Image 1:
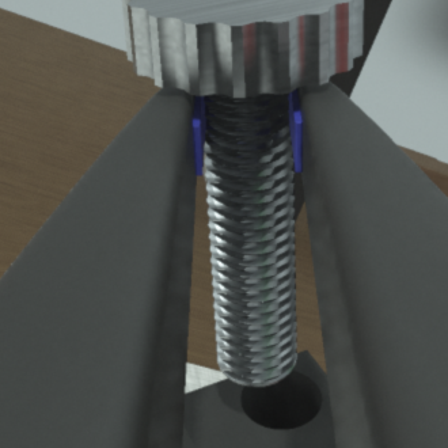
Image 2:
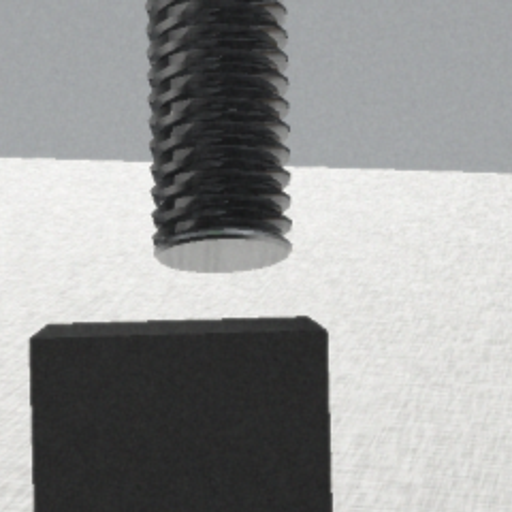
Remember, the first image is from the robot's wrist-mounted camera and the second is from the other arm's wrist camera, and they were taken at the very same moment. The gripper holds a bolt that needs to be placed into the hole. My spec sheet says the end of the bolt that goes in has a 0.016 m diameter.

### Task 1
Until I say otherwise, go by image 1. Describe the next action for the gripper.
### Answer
Move the bolt 4.5 mm right. Then push it straight in.
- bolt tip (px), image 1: (257, 359)
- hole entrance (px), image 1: (281, 398)
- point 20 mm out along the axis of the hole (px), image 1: (279, 318)
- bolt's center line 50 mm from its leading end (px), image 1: (248, 132)
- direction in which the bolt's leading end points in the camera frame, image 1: [0.04, 0.91, 0.41]
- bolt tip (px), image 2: (222, 256)
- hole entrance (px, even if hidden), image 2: (206, 339)
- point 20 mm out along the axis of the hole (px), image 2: (201, 153)
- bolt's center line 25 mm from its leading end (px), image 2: (217, 31)
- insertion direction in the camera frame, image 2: [0.03, 1.00, 0.00]
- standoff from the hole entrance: 9.8 mm
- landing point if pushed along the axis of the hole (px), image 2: (225, 345)
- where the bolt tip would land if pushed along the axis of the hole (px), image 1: (258, 398)
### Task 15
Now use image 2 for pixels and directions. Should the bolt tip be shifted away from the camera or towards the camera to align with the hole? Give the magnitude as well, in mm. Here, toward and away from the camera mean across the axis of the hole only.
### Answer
towards, 4.1 mm
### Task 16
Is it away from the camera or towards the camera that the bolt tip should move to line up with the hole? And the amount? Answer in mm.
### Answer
towards, 4.1 mm
